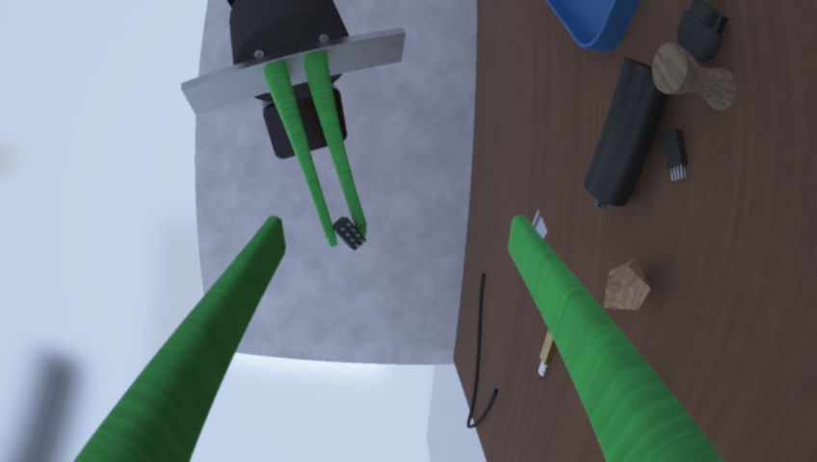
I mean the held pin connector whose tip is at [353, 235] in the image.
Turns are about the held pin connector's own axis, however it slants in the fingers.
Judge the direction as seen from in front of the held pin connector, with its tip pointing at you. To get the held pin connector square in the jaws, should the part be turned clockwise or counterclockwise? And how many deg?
24 degrees clockwise

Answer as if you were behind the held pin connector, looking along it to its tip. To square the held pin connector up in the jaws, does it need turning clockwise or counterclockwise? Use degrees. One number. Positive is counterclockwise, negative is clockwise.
24

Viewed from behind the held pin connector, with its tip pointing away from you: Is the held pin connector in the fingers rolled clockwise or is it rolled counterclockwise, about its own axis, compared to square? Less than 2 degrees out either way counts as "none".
Clockwise
